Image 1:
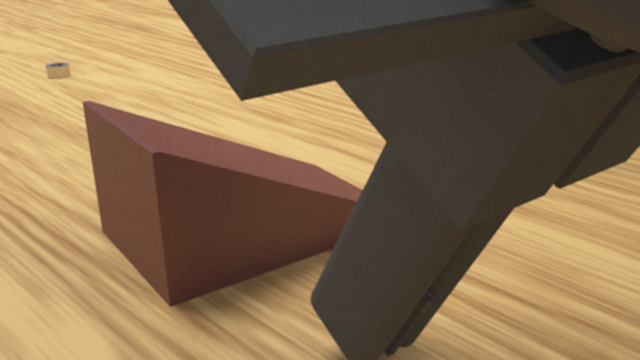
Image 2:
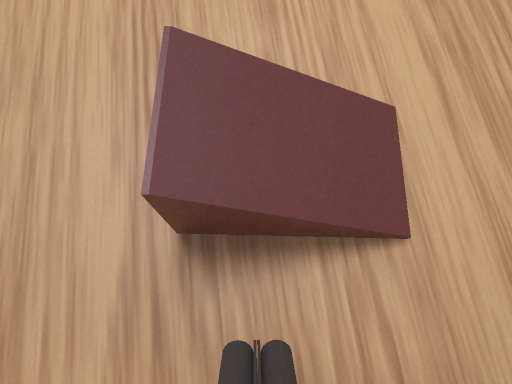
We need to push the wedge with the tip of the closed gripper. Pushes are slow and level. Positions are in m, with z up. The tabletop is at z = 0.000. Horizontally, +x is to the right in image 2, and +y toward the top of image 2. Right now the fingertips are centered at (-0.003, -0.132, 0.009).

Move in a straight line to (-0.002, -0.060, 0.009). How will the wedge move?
It slides along with almost no turn.

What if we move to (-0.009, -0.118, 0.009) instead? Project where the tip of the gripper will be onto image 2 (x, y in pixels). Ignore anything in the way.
(235, 325)

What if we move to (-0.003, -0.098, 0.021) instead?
(256, 255)
